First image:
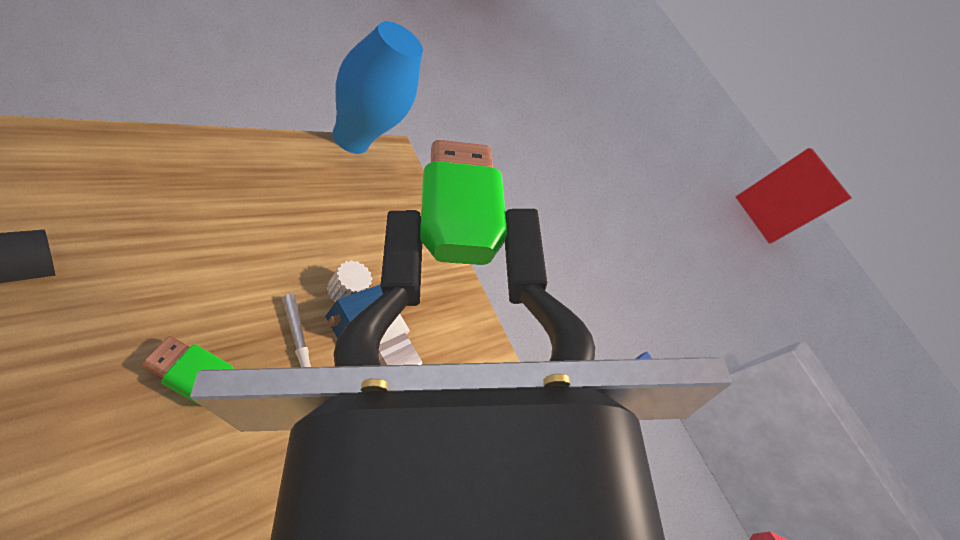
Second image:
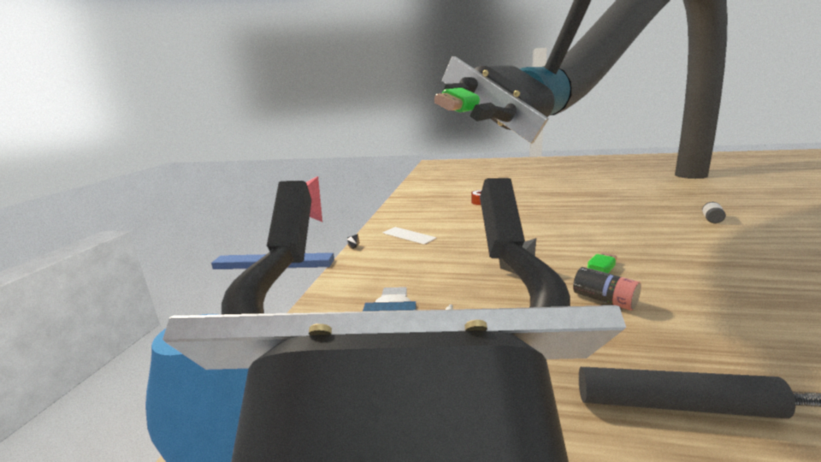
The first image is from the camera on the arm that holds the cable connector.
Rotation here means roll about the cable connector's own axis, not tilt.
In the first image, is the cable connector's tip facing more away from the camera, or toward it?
Away

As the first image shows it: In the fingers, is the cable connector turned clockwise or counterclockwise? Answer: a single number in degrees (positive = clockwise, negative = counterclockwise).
10

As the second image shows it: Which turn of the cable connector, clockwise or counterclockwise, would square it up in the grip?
Clockwise

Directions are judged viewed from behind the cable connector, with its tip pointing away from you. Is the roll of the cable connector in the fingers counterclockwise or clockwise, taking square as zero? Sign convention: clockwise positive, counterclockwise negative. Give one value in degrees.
10
